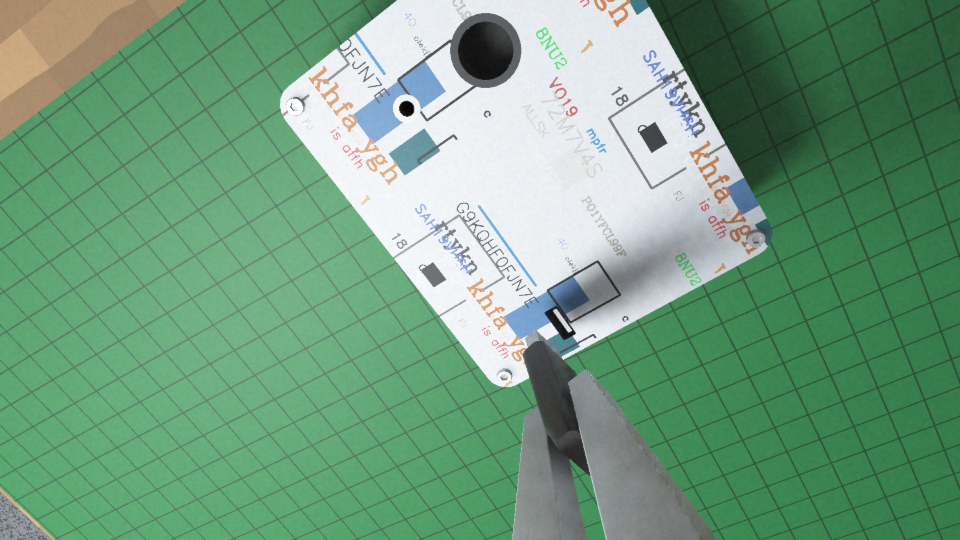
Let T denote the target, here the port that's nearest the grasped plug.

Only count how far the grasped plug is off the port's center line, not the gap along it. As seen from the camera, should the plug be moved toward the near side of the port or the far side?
near

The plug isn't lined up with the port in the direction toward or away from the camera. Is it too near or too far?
Too far

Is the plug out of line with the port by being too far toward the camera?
No

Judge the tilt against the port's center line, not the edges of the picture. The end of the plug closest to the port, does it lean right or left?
It leans left.

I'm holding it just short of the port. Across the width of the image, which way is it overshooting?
To the left.

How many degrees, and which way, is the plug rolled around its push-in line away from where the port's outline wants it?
9° counterclockwise.

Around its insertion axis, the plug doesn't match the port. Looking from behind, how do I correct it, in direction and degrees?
Clockwise by 9°

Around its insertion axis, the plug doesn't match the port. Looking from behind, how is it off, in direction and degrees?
Counter-clockwise by 9°
